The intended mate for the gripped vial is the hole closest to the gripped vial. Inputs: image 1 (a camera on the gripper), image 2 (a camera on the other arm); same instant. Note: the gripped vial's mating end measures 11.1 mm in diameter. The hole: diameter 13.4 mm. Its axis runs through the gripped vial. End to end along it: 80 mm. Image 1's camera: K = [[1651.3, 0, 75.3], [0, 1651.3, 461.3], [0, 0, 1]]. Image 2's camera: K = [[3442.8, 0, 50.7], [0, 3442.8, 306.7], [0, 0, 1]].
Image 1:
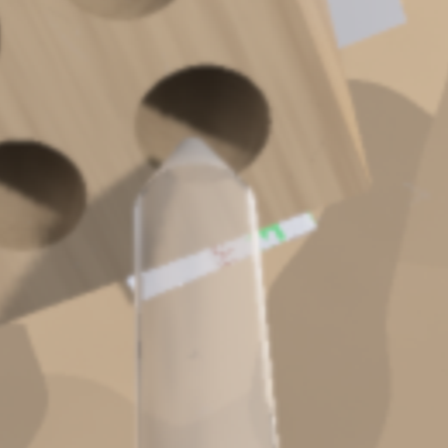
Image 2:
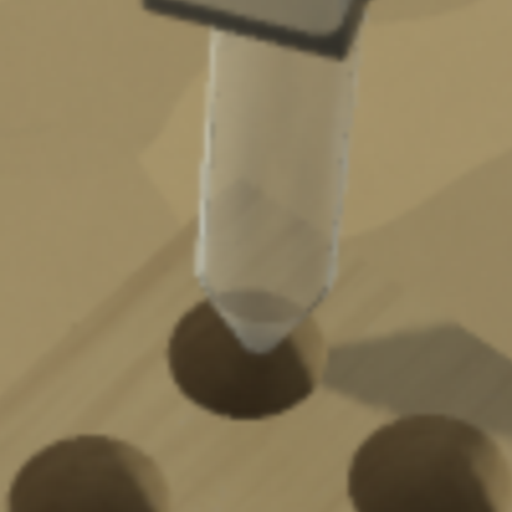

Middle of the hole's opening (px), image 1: (202, 125)
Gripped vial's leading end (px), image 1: (191, 149)
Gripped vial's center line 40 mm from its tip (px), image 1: (206, 444)
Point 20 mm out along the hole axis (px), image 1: (215, 245)
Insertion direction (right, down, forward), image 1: [0.00, -0.68, 0.73]
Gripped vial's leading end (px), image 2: (259, 338)
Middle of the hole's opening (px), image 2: (247, 353)
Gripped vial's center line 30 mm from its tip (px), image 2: (280, 110)
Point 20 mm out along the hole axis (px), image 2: (245, 209)
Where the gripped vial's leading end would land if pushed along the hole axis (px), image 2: (259, 362)
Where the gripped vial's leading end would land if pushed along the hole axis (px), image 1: (189, 130)
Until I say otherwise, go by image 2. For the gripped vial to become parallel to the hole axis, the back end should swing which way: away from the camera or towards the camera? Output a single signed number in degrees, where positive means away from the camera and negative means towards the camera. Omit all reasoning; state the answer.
0
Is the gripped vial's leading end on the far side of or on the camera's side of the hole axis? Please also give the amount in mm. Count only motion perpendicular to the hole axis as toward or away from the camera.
Camera's side, 0.9 mm
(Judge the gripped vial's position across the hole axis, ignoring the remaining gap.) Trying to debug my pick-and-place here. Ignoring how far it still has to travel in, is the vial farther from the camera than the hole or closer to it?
Closer
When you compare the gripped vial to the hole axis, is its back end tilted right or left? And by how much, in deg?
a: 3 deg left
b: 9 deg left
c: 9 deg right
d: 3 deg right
d
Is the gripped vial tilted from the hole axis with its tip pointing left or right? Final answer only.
Left
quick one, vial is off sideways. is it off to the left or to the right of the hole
to the right
